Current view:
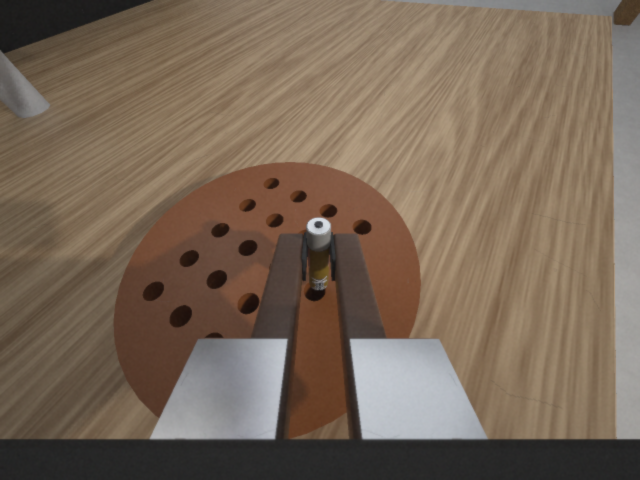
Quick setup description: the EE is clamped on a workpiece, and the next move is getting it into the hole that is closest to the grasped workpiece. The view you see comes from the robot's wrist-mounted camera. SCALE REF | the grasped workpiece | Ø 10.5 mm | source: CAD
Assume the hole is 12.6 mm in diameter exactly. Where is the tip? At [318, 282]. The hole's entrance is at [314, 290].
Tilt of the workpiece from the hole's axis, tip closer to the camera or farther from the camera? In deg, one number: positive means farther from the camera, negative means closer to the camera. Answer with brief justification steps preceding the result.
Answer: If it were straight, the workpiece would be seen about 25° from end-on
It's seen about 32° from end-on
Its top leans 32 - 25 = 7° farther from the camera, so its tip points closer to the camera
=> -7

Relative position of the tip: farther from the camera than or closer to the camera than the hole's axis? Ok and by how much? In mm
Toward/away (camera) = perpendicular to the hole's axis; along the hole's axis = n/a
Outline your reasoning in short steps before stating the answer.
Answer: Tip at [318, 282], hole at [314, 290]
Gap along the axis ≈ 7.2 mm
Pushed straight in, it lands at [319, 287]
Its miss has a component of 2.2 px farther from the camera
Scale that way ≈ 1.63 px/mm
Offset = 2.2 / 1.63 = 1.3 mm
=> farther, 1.3 mm

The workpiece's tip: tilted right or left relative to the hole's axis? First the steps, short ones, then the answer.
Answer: Tip at [318, 282]
30 mm back along its center line: [318, 247]
If it were straight, that would be at [313, 253]
The difference has a component of 6.1 px right
At about 2.2 px/mm, that's 6.1 / 2.2 = 2.8 mm
Its top leans asin(2.8 / 30) = 5° that way, so its tip points left
=> left

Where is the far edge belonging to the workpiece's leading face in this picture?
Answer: [317, 274]

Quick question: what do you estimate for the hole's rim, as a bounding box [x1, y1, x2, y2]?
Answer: [303, 280, 325, 301]

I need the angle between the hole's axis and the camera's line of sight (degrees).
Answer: 24°

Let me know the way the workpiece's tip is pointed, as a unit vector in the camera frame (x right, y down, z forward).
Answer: [0.00, 0.66, 0.75]
